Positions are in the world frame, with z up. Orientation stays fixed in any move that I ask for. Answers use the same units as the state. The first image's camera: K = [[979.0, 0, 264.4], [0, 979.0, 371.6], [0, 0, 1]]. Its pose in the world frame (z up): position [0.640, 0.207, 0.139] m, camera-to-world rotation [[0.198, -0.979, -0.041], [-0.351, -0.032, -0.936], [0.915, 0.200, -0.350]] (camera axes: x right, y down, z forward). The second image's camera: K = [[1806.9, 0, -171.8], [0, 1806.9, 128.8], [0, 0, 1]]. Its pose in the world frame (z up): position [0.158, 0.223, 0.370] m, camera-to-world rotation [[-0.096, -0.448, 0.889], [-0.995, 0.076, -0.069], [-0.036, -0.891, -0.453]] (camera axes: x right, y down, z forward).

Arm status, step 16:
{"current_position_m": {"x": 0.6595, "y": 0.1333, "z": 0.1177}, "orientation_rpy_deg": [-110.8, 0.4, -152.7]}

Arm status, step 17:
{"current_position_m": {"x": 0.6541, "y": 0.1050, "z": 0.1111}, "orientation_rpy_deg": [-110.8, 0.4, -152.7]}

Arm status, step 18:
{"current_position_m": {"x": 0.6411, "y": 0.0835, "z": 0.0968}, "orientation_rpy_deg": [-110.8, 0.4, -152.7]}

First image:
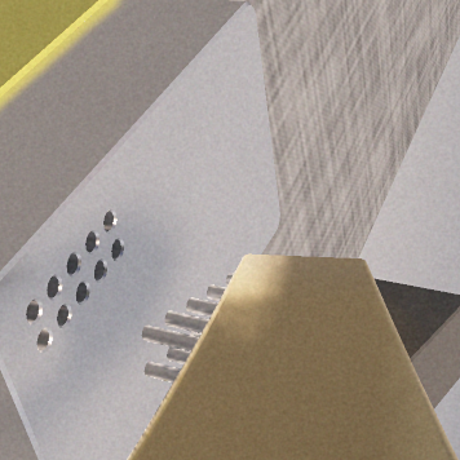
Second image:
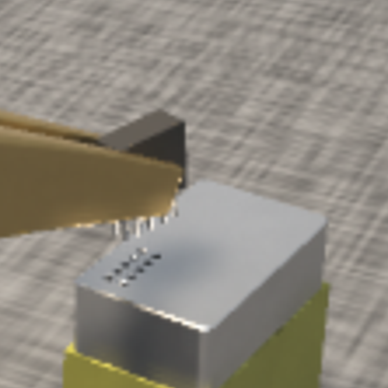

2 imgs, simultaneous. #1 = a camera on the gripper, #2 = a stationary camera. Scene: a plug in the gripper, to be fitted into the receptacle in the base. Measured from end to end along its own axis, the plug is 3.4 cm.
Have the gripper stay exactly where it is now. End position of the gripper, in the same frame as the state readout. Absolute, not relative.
{"x": 0.6411, "y": 0.0835, "z": 0.0968}

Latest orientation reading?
[-110.8, 0.4, -152.7]

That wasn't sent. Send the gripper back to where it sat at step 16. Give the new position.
{"x": 0.6595, "y": 0.1333, "z": 0.1177}
